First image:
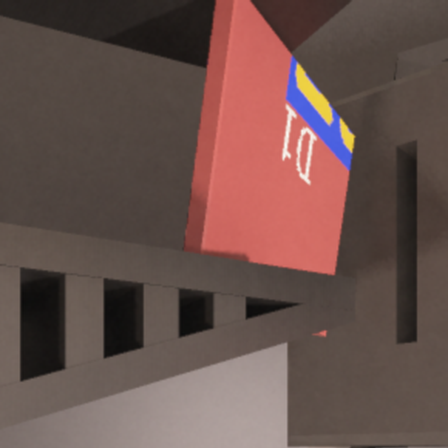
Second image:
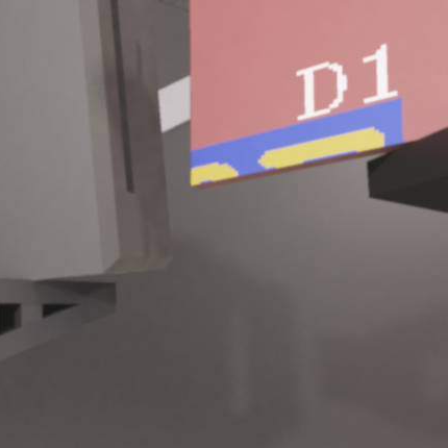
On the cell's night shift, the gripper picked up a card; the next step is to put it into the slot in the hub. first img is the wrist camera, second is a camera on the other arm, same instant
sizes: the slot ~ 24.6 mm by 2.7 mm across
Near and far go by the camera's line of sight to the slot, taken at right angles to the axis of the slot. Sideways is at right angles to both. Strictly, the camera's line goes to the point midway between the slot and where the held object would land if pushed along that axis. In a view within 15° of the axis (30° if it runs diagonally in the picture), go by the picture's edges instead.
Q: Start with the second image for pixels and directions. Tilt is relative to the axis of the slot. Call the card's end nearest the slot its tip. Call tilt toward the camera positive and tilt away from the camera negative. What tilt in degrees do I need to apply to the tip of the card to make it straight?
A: +12°

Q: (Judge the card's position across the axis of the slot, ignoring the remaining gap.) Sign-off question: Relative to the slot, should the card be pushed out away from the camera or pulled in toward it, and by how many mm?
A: In toward the camera, 6.0 mm

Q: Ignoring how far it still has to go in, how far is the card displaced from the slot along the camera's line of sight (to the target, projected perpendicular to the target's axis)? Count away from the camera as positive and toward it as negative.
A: +6.0 mm

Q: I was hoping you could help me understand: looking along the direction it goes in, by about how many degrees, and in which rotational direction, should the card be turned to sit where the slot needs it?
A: 8° counterclockwise

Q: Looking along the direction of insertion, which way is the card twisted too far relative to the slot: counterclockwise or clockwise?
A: clockwise

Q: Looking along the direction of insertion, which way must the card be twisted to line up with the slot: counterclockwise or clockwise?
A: counterclockwise

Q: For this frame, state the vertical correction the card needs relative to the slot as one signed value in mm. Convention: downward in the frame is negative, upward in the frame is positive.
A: +2.5 mm

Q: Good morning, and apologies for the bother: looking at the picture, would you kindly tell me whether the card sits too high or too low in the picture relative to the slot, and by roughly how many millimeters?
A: Too low, by 2.5 mm

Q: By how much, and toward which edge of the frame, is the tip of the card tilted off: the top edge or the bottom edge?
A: 4° toward the bottom edge

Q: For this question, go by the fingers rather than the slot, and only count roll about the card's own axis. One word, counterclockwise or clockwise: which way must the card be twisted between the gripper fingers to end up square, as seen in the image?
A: counterclockwise

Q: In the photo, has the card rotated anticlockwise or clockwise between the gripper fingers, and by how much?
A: It has rotated 8° clockwise between the fingers.

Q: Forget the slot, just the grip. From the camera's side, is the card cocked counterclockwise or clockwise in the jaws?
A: clockwise
